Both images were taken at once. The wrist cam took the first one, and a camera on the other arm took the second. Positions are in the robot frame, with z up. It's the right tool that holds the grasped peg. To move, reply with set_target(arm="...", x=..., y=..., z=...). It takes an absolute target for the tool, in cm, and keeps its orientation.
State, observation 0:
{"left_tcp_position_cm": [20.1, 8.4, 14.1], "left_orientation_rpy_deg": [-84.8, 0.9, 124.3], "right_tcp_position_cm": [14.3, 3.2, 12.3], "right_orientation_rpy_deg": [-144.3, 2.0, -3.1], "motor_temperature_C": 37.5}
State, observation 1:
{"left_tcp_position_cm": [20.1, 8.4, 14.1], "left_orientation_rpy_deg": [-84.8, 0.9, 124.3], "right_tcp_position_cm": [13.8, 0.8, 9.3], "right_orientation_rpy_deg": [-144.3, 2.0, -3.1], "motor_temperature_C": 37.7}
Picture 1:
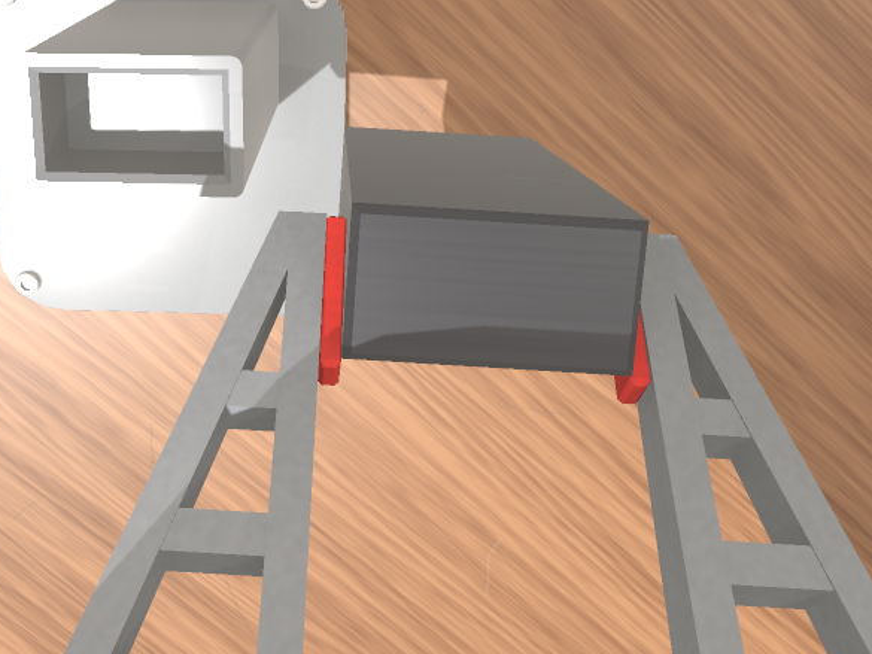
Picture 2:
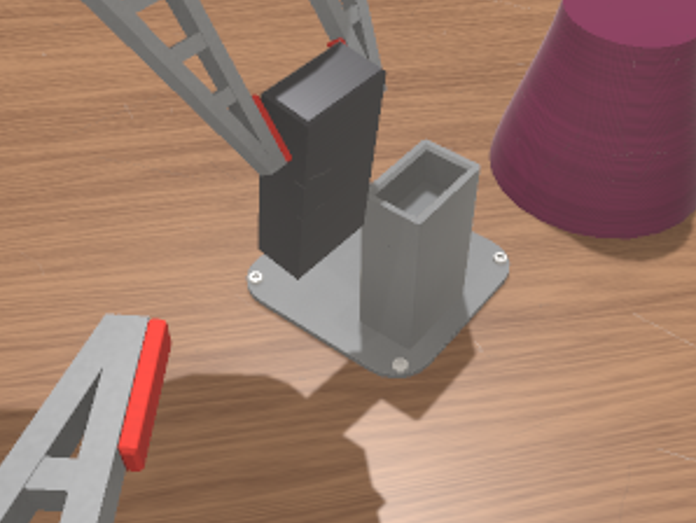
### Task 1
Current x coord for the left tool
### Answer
20.1
